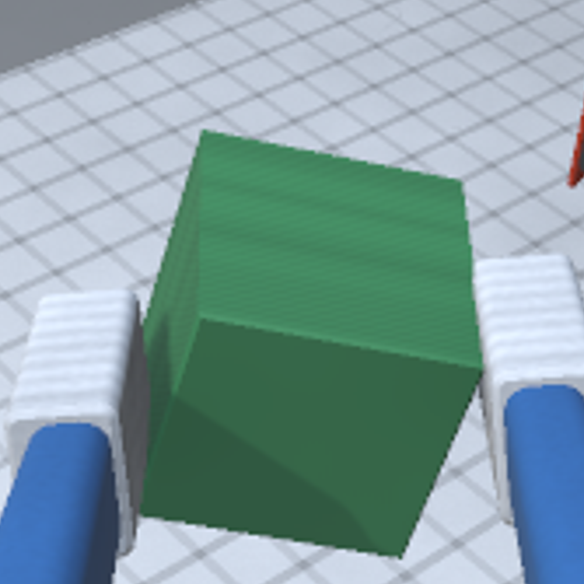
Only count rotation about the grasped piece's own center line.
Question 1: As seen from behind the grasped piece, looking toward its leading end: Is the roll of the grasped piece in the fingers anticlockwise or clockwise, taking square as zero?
clockwise
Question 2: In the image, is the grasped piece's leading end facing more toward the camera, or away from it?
away
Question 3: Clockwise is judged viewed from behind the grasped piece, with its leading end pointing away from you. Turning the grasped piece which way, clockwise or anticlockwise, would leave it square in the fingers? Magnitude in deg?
anticlockwise, 20°
